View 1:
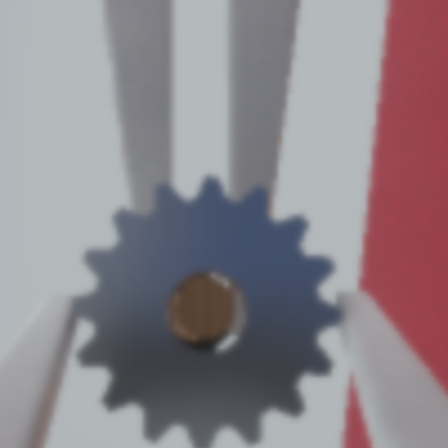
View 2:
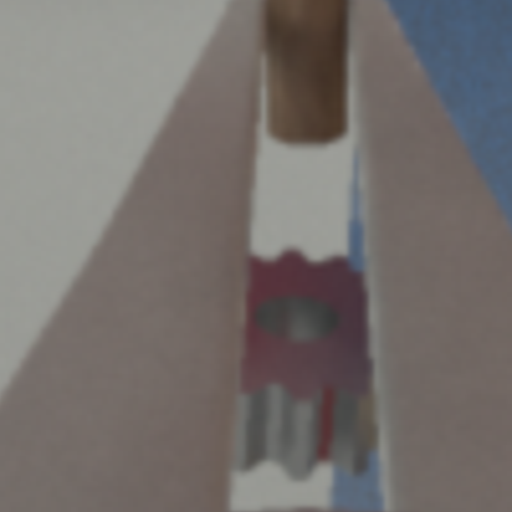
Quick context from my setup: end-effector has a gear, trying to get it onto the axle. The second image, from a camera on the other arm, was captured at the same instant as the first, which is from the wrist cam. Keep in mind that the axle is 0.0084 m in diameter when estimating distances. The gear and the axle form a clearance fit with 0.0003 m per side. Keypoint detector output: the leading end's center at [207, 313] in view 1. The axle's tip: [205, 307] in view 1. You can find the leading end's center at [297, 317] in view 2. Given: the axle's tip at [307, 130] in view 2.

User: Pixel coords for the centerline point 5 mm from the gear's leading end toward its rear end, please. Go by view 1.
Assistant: [207, 311]
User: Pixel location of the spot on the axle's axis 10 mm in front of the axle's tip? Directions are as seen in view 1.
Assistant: [210, 304]
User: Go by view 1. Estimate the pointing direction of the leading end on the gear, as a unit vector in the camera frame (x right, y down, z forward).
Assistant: [-0.01, 0.23, 0.97]
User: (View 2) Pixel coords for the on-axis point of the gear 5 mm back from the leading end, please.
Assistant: [294, 362]
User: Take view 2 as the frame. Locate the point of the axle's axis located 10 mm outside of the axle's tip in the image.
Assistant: [307, 223]
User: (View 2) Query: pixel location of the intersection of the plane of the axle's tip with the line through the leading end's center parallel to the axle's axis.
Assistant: [296, 124]
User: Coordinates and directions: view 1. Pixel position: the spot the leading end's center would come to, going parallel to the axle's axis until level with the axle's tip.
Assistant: [198, 317]
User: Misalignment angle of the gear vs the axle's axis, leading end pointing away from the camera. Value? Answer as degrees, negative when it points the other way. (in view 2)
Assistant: +0.9
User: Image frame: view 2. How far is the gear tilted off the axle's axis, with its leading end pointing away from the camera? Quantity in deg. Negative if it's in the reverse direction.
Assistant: +0.9
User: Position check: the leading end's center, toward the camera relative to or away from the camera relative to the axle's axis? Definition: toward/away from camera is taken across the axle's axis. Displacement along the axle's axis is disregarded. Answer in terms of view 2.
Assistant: away
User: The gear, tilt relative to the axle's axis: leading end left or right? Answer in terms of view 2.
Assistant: right
